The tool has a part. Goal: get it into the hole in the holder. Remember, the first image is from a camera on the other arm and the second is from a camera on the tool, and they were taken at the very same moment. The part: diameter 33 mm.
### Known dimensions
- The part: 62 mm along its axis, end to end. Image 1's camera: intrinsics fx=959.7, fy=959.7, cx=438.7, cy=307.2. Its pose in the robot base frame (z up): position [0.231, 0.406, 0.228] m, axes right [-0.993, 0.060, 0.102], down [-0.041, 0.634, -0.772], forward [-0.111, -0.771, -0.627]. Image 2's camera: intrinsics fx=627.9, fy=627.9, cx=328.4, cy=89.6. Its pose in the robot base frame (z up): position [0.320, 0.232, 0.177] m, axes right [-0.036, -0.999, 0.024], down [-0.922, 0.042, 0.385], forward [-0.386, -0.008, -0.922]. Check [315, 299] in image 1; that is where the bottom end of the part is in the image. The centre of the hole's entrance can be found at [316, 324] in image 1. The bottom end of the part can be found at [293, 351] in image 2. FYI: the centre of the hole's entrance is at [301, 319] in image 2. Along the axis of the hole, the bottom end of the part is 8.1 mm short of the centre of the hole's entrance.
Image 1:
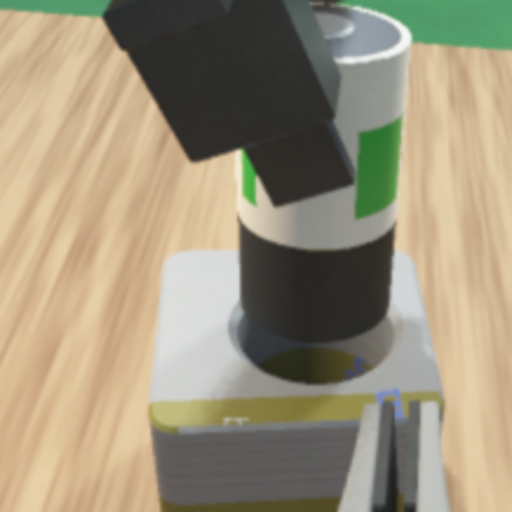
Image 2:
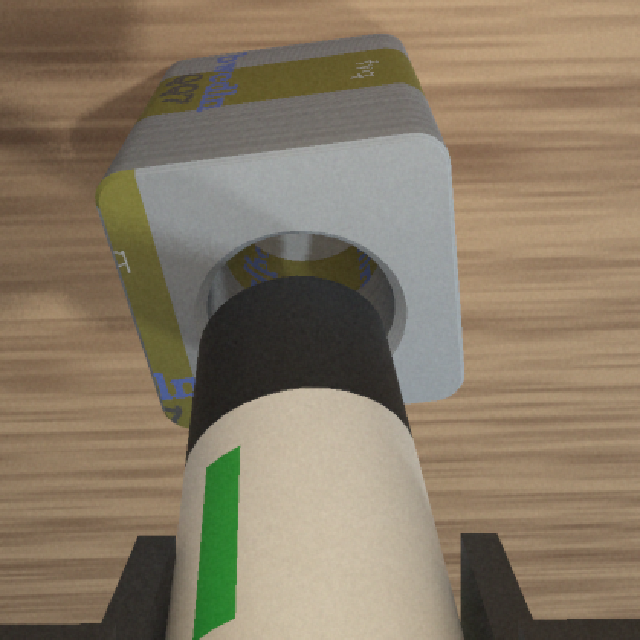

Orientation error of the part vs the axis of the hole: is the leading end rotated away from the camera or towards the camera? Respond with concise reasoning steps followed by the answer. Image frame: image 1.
If it were straight, the part would be seen about 51° from end-on
It's seen about 56° from end-on
Its back end leans 56 - 51 = 5° away from the camera, so its leading end points towards the camera
Final answer: Towards
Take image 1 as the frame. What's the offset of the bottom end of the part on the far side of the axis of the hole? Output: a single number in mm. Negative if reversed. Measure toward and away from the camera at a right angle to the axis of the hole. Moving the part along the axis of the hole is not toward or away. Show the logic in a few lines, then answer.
Image 1: leading end at [315, 299], hole at [316, 324]
Image 2: leading end at [293, 351], hole at [301, 319]
Let g be the gap along the axis, d the offset away from image 1's camera, and s the offset to the right in image 1
s ≈ -0.4 mm
In image 1 it looks 5.4 mm out along the axis: 0.76 g + 0.65 d = 5.4
In image 2 it looks -1.1 mm across the axis (right is positive): 1.0 d + 0.09 s = -1.1
Solving: g = 8.0 mm, d = -1.1 mm
Final answer: -1.1
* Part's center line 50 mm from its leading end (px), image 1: [321, 85]
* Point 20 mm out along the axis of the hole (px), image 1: [318, 253]
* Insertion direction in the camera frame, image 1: [-0.10, 0.77, 0.63]
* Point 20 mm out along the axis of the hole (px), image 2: [298, 410]
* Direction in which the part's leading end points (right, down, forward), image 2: [-0.11, -0.38, 0.92]
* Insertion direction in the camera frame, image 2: [-0.02, -0.39, 0.92]
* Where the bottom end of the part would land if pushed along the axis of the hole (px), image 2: [295, 317]
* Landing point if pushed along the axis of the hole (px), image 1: [315, 327]
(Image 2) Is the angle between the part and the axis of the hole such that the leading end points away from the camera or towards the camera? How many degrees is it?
Away, 1°
